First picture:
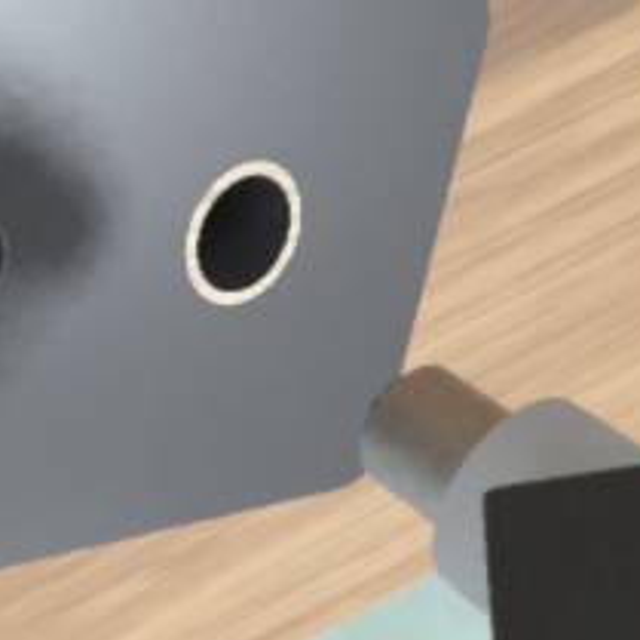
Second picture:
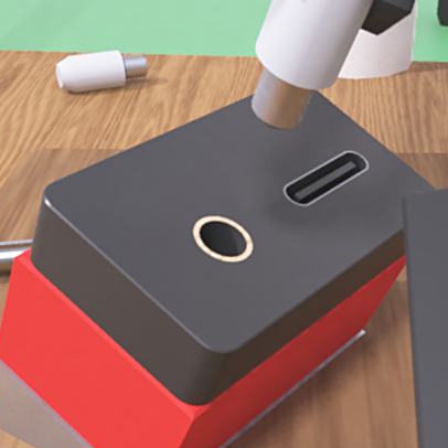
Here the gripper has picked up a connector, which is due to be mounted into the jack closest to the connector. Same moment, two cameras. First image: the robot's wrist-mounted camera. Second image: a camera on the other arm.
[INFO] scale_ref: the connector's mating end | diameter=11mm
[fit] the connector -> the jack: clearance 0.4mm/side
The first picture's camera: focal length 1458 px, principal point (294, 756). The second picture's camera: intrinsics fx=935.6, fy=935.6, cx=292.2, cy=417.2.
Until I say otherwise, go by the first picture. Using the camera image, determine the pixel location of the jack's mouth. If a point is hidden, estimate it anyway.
(244, 234)

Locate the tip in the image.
(397, 415)

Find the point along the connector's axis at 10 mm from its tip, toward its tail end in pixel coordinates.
(477, 472)

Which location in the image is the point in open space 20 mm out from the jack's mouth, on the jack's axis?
(377, 321)

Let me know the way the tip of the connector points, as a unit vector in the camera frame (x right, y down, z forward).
[-0.63, -0.58, 0.52]

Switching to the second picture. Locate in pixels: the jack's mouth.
(223, 238)

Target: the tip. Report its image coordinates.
(273, 117)

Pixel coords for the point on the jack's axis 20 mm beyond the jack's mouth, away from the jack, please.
(251, 172)

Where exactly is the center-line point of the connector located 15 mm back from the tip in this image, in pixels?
(298, 56)

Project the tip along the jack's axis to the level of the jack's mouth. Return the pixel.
(228, 220)

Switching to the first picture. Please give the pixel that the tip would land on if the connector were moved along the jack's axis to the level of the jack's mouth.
(190, 272)

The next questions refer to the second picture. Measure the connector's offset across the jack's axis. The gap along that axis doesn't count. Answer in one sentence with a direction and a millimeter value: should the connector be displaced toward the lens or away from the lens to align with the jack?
It should be displaced 7 mm toward the lens.

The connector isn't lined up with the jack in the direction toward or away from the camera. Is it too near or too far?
Too far

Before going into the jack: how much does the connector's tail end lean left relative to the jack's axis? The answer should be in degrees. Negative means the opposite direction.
1
